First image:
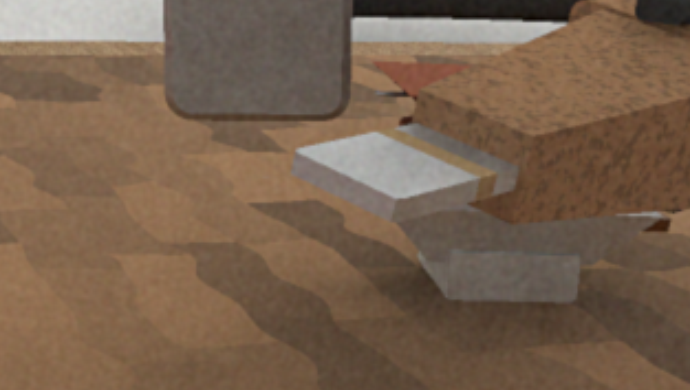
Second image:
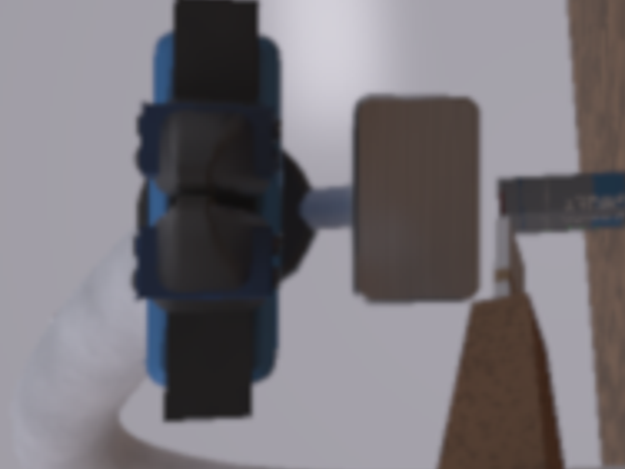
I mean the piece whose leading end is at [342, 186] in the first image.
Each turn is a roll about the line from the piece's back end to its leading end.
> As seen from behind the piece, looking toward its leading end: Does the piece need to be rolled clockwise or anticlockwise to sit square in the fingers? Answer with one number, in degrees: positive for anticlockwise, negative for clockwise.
-10
